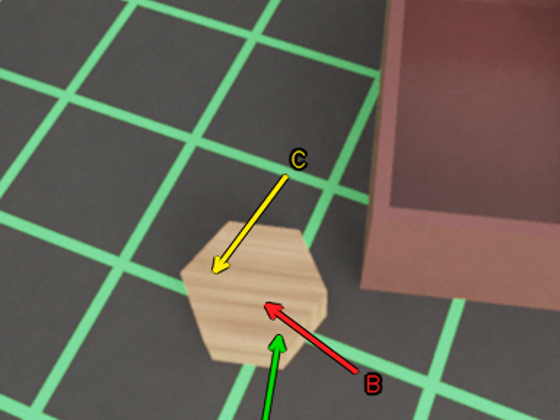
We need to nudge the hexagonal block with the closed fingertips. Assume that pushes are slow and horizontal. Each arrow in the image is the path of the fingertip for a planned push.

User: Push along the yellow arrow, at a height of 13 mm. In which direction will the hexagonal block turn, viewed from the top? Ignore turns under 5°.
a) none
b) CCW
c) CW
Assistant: b
